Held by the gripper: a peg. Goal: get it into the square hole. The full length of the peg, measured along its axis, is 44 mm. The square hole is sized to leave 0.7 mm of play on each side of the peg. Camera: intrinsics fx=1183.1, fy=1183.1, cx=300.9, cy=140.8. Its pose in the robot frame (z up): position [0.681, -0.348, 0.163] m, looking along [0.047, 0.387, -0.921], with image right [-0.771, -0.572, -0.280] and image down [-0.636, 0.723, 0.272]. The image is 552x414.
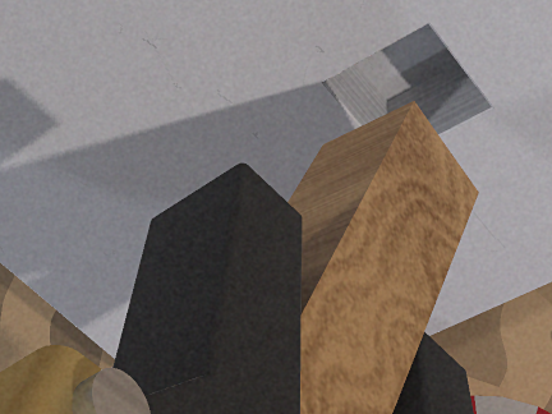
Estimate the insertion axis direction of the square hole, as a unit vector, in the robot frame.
[0.41, -0.16, -0.90]

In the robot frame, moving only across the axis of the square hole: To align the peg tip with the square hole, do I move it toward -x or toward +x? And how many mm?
1 mm -x

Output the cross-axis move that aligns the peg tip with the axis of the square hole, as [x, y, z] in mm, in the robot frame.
[-0.6, -1.7, 0.0]

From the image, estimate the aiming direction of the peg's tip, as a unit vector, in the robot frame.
[0.11, -0.26, -0.96]

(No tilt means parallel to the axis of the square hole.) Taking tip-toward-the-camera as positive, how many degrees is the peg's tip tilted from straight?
-7 degrees

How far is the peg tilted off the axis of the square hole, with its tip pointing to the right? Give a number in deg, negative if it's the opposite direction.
17

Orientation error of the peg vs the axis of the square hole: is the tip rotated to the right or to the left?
Right

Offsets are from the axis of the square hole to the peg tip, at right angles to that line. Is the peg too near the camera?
No

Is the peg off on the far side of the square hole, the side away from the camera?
Yes

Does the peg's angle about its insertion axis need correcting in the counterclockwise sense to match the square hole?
No.

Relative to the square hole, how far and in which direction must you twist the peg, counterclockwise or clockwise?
Twist it 3° clockwise.

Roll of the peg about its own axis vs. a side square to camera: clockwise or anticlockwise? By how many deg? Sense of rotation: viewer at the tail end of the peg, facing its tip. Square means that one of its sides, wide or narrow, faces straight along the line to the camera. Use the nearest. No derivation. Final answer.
33° clockwise
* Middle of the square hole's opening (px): (408, 95)
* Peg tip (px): (399, 168)
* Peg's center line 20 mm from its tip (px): (344, 279)
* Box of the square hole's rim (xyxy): [324, 24, 491, 160]
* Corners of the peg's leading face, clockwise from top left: (323, 144), (414, 100), (479, 192), (386, 230)
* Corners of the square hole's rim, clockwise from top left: (324, 83), (428, 24), (491, 108), (390, 160)
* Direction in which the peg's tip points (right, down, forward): [0.34, -0.52, 0.79]
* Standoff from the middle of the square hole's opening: 12 mm
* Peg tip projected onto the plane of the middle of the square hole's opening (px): (395, 103)
